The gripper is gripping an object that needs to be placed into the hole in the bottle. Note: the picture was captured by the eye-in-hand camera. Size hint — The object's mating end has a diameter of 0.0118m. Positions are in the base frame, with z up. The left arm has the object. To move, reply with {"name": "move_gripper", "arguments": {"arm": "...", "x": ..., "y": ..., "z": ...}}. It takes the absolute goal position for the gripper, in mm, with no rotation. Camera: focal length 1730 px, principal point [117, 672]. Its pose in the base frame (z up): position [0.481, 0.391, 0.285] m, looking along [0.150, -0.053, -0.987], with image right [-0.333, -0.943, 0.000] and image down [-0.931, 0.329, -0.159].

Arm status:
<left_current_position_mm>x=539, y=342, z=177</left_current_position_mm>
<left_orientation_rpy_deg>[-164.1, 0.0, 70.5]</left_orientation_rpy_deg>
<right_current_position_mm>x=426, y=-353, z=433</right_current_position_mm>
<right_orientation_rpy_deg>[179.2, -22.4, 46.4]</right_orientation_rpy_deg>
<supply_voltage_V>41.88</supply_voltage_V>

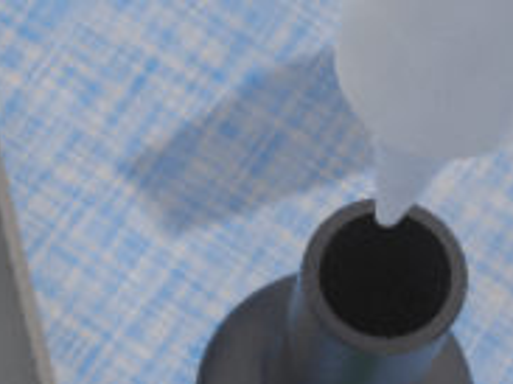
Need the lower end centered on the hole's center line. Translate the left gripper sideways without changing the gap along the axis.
{"name": "move_gripper", "arguments": {"arm": "left", "x": 534, "y": 344, "z": 177}}
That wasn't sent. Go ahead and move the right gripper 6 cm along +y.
{"name": "move_gripper", "arguments": {"arm": "right", "x": 426, "y": -293, "z": 433}}
